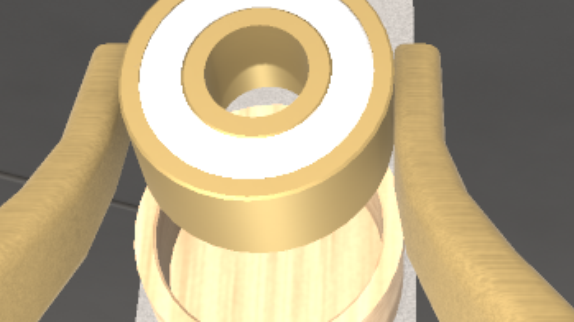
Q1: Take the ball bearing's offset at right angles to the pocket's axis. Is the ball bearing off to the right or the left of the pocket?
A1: It's off to the right.
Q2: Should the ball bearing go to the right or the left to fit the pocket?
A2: It should go to the left.
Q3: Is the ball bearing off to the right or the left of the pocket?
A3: It's off to the right.
